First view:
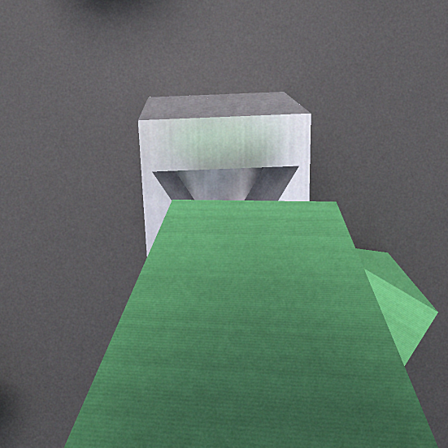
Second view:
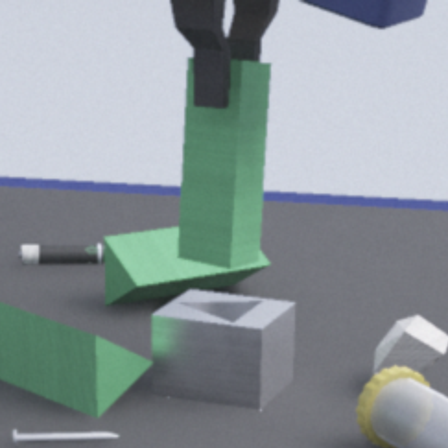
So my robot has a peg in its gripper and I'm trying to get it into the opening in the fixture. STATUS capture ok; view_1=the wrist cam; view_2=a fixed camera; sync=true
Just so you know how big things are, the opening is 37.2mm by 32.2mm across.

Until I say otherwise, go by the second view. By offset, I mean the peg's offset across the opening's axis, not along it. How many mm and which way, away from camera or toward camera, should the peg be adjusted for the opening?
3.8 mm away from the camera.

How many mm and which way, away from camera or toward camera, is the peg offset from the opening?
3.8 mm toward the camera.

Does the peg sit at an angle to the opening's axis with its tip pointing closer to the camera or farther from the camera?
Closer

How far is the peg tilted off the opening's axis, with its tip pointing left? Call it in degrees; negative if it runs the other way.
3
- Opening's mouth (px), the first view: (226, 208)
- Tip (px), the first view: (252, 243)
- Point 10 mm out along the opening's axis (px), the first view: (229, 224)
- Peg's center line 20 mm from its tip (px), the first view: (251, 294)
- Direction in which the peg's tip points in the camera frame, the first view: [0.14, -0.25, 0.96]
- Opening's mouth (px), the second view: (224, 308)
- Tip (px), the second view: (222, 263)
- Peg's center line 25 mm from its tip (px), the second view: (225, 201)
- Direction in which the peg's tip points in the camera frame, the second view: [-0.07, 0.95, 0.29]
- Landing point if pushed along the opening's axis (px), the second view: (221, 311)
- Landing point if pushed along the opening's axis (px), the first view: (242, 207)

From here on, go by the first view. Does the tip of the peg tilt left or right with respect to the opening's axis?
Right

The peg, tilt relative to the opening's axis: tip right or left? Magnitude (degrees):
8° right
